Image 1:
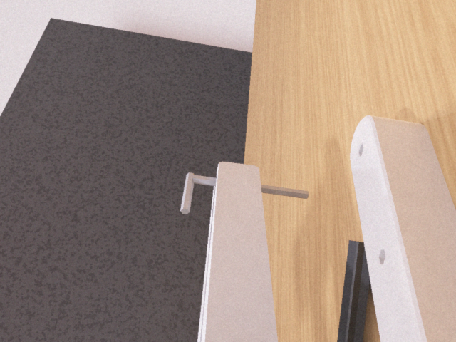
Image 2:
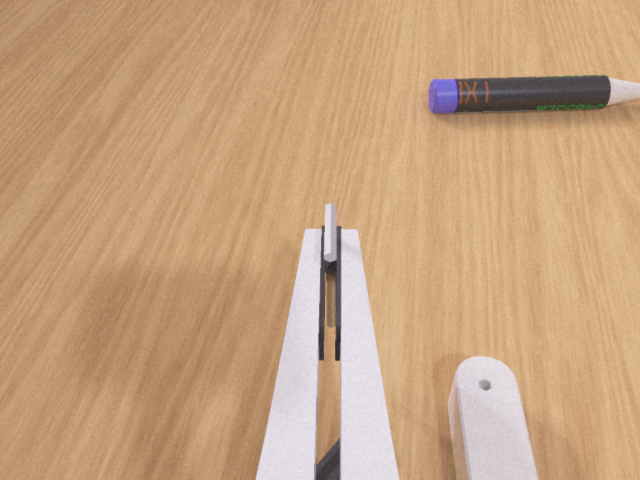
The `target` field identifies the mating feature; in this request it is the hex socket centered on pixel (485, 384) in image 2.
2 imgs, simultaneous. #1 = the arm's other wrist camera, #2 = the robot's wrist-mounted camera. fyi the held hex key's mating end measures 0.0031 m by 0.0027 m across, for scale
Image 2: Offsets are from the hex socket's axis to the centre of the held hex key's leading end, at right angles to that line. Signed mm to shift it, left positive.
-43.3 mm
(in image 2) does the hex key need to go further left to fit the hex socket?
no
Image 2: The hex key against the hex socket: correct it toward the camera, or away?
toward the camera
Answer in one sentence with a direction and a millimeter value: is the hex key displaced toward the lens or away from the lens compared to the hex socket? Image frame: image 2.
It is displaced 9.5 mm away from the lens.
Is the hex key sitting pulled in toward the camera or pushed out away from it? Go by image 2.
Pushed out away from the camera, 9.5 mm.
